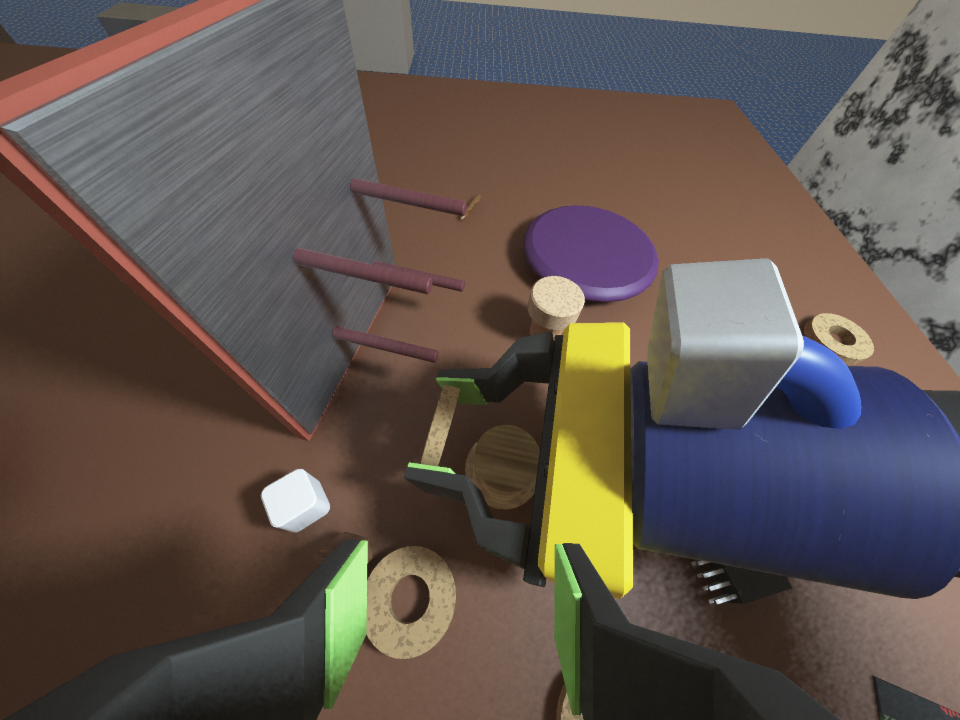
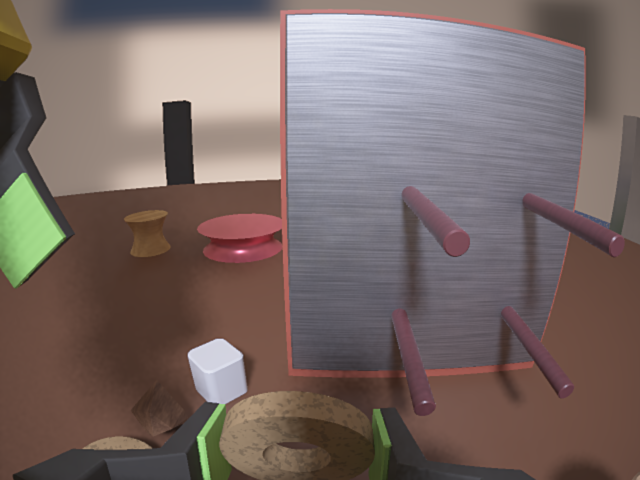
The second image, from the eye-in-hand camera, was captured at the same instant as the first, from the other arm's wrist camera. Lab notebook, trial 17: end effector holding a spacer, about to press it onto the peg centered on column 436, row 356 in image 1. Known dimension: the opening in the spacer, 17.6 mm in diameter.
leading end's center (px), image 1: [432, 425]
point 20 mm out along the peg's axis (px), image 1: [474, 365]
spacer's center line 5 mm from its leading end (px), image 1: [442, 428]
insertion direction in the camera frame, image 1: [-0.97, -0.23, 0.07]
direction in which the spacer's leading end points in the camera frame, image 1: [-0.96, -0.28, -0.06]
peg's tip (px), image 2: [425, 409]
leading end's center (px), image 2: [298, 434]
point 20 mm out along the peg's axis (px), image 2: [438, 462]
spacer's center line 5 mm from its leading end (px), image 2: [297, 449]
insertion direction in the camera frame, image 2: [0.05, -0.32, 0.95]
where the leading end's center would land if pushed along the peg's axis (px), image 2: [301, 410]
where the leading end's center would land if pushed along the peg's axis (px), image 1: [412, 420]

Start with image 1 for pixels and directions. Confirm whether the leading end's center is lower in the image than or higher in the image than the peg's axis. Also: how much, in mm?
lower, 33.0 mm

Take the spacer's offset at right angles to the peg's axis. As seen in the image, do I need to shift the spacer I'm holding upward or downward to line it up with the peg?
upward

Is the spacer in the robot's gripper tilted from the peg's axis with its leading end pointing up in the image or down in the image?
up

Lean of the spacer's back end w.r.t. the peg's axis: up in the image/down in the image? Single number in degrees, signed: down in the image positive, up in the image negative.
2

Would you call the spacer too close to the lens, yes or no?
Yes

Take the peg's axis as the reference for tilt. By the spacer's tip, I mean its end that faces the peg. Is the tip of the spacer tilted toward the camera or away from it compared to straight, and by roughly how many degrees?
Toward the camera, 8°
